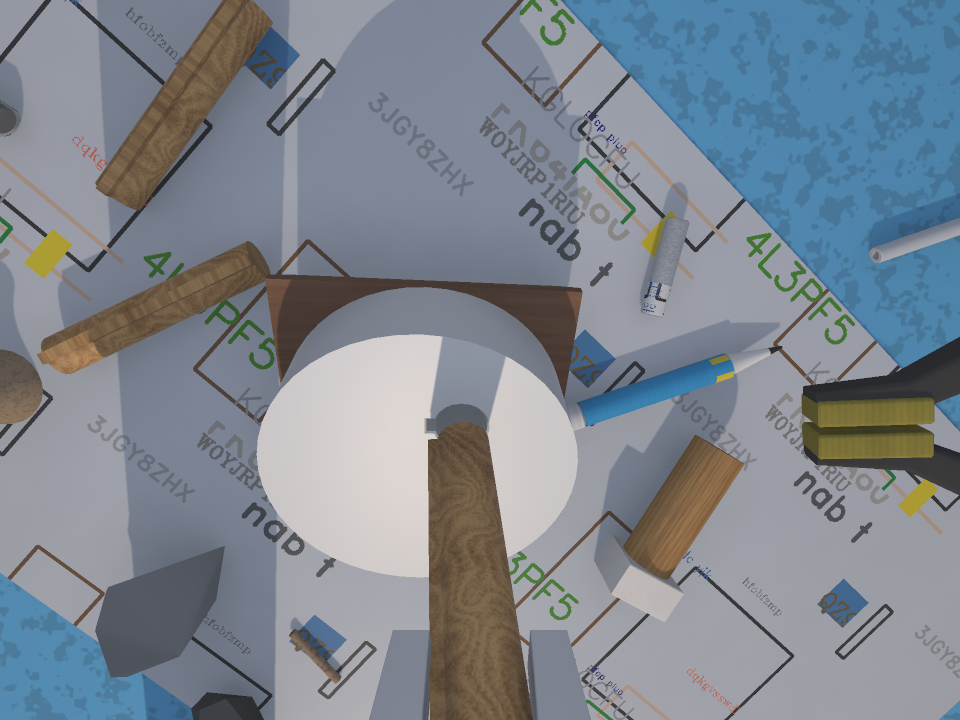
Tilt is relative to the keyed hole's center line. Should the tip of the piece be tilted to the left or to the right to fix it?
The tip should be tilted to the right.

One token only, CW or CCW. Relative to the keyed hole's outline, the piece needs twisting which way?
CW

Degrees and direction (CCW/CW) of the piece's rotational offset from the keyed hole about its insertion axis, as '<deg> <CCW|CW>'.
4 CCW

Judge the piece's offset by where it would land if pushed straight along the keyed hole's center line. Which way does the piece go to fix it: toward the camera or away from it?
Toward the camera, 1 mm.
